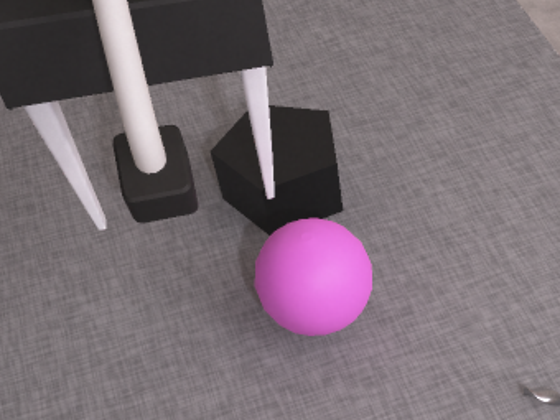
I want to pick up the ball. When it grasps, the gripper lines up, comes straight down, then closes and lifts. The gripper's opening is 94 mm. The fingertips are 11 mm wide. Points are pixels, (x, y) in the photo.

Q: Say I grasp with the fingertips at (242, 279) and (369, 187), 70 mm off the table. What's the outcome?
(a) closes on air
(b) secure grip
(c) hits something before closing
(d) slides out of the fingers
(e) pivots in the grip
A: a
